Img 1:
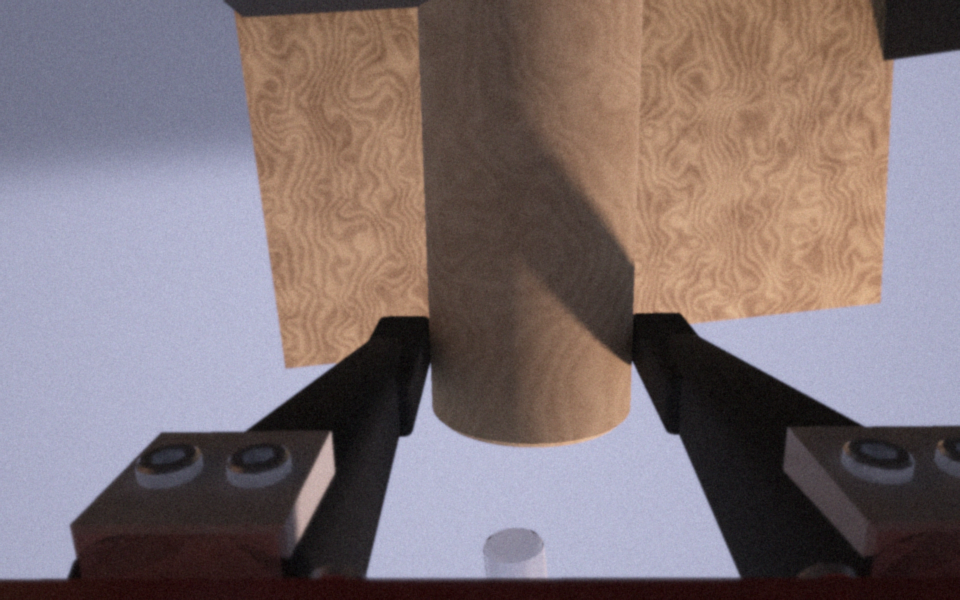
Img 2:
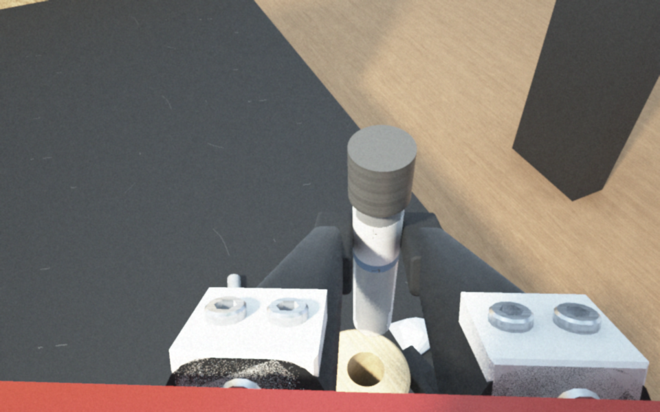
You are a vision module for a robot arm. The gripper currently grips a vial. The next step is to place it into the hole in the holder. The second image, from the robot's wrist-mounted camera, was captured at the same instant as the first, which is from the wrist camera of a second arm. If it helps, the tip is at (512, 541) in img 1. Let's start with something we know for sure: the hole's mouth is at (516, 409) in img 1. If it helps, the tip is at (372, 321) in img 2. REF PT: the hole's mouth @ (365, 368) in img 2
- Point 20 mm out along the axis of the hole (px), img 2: (369, 340)
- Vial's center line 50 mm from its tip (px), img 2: (377, 228)
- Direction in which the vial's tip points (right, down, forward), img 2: [0.04, 0.66, 0.75]
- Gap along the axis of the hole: 30 mm
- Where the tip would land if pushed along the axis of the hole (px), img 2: (366, 365)
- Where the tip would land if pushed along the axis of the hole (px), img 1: (511, 406)

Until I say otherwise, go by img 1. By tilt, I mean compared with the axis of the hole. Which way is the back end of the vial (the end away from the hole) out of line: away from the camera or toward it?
Toward it

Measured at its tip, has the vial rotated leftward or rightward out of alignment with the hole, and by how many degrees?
Leftward, 5°

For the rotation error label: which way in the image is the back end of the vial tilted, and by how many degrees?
Right, 5°

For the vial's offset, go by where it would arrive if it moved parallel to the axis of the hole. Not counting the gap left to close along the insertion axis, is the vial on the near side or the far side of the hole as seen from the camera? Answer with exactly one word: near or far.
far

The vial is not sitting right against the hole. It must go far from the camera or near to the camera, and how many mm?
Near to the camera, by 1 mm.
